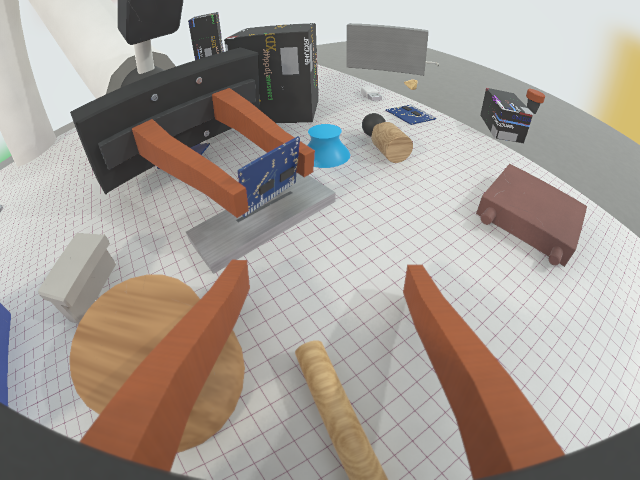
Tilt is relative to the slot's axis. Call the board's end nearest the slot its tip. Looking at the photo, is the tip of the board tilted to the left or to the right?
To the left.

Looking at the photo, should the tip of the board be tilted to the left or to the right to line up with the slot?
To the right.

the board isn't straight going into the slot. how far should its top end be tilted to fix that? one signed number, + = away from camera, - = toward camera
+13.2°

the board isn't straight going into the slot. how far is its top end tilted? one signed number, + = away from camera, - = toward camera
-13.2°

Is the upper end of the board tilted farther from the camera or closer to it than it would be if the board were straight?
closer

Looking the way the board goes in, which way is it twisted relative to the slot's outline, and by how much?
Counterclockwise, 6.3°

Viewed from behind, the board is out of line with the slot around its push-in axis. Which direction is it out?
Counterclockwise

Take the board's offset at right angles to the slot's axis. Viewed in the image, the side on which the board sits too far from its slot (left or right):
Right

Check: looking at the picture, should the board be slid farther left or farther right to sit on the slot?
Farther left

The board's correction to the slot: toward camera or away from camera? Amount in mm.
Away from camera, 6.5 mm.

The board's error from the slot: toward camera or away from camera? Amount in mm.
Toward camera, 6.5 mm.

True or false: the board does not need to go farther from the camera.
False
